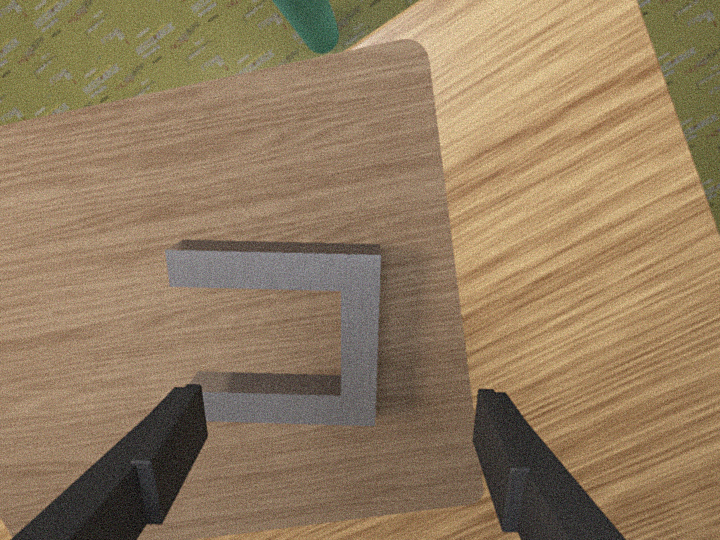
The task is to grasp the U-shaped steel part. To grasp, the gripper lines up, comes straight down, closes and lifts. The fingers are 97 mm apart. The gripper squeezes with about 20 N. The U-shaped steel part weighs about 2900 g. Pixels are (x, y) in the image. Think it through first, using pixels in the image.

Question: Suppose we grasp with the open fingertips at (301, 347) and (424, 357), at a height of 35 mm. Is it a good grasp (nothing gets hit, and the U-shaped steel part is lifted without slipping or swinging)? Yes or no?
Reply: Way in: clear.
Between the pads: nothing. They close 4 mm short of it.
Answer: No
